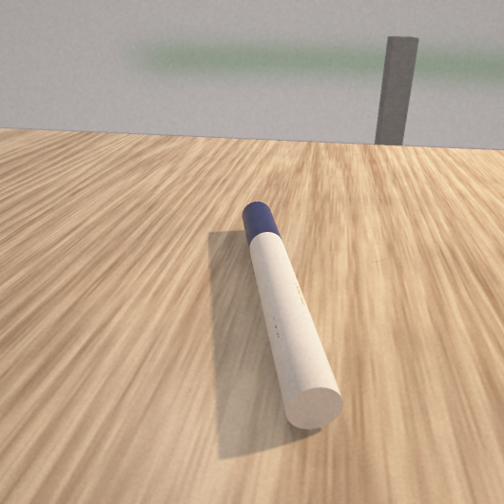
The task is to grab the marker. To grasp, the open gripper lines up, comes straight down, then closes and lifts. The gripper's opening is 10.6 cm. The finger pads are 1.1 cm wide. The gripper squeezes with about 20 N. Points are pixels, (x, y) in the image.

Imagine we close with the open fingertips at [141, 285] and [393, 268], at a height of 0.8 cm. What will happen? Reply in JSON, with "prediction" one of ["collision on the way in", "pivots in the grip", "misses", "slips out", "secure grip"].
{"prediction": "secure grip"}
